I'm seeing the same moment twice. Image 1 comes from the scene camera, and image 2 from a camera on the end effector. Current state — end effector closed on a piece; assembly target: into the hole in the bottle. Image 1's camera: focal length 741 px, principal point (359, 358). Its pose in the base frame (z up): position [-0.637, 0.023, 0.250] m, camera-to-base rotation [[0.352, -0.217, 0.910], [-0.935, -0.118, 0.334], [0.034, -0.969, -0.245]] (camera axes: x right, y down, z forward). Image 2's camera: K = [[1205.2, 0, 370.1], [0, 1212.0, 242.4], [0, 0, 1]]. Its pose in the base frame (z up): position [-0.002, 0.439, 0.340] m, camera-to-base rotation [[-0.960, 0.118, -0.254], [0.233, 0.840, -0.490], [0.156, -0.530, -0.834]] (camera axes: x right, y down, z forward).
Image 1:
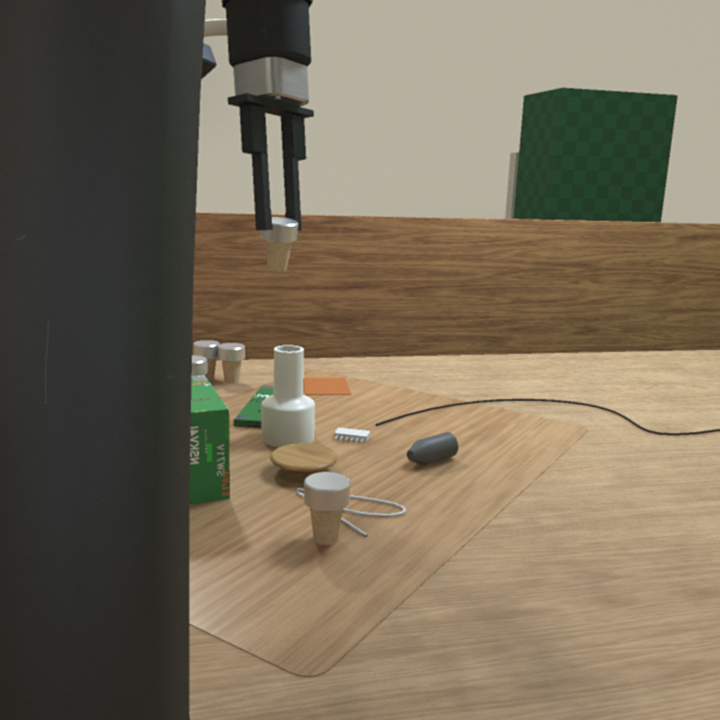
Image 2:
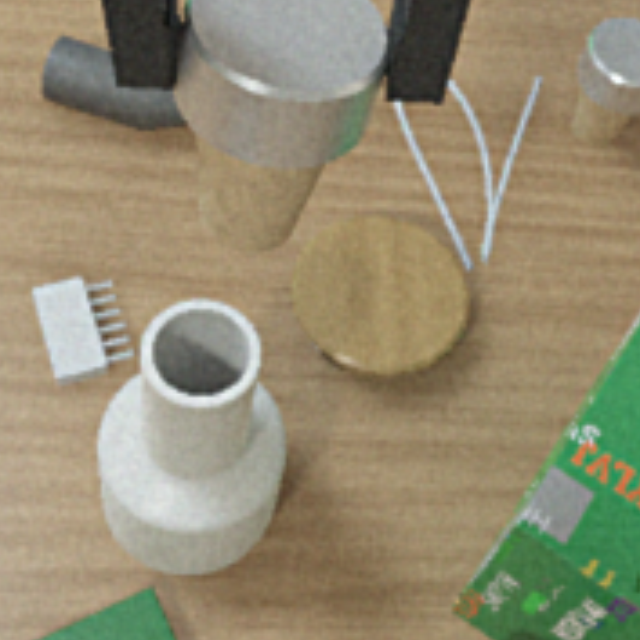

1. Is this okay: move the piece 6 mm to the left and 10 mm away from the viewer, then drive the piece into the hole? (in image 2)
Not yet. Swing the piece's top 3.5 degrees to the left and 7.9 degrees toward the viewer, pivoting on its tip. Then make that move, and slide it straight in.
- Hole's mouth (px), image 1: (288, 348)
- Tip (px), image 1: (276, 269)
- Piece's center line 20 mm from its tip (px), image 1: (278, 247)
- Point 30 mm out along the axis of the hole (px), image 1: (289, 317)
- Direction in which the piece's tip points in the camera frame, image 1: [-0.11, 0.92, 0.37]
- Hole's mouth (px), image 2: (201, 351)
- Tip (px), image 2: (248, 214)
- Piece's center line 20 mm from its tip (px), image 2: (265, 135)
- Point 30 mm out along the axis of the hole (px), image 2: (207, 286)
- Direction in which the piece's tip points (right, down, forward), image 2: [-0.22, 0.63, 0.74]
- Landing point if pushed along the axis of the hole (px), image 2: (225, 393)
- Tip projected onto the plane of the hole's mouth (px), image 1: (276, 348)

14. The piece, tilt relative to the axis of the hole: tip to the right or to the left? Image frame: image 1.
Left
